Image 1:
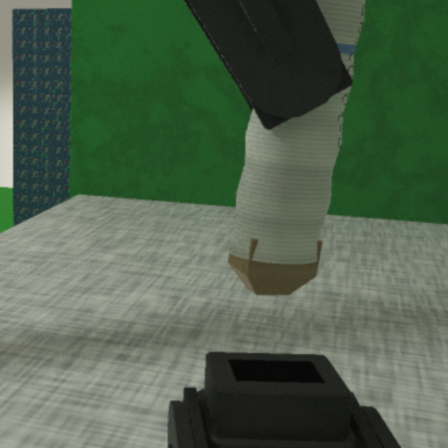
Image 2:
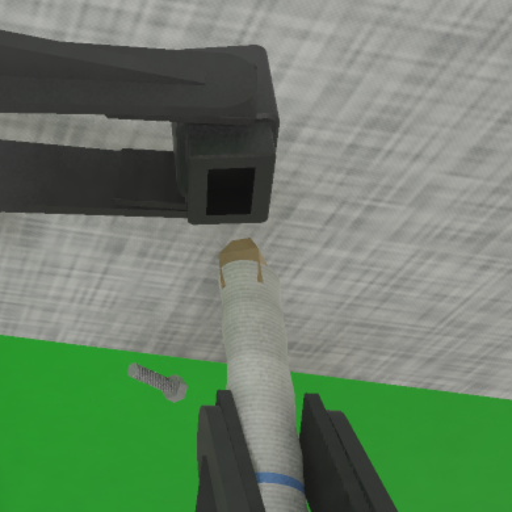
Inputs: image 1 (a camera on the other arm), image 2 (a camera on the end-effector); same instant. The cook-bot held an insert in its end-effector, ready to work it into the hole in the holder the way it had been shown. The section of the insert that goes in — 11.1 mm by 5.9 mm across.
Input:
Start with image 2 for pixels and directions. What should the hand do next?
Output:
Tilt the insert's tail end 5° closer to the camera, pivoting on its leading end. Roll it 18° clockwise, as seen from its tail end. Shift the insert 1.3 mm left and 1.4 mm farther from the camera. Then slide it straight in.
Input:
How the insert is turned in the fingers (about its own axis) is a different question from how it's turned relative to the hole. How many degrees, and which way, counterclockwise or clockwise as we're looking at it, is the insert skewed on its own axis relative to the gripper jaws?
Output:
24 degrees counterclockwise
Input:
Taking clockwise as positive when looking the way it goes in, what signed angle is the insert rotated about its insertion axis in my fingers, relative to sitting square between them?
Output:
-24°
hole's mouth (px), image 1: (275, 370)
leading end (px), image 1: (267, 291)
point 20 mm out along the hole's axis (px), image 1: (283, 239)
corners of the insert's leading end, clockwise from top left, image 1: (246, 288), (278, 288), (288, 295), (256, 295)
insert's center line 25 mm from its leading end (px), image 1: (296, 122)
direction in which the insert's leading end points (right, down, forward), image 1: [-0.11, 0.97, 0.21]
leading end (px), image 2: (245, 246)
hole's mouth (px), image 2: (229, 192)
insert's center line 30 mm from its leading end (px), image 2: (266, 446)
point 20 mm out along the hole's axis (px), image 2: (243, 299)
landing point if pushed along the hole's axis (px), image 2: (237, 186)
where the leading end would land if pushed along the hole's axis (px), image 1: (262, 367)
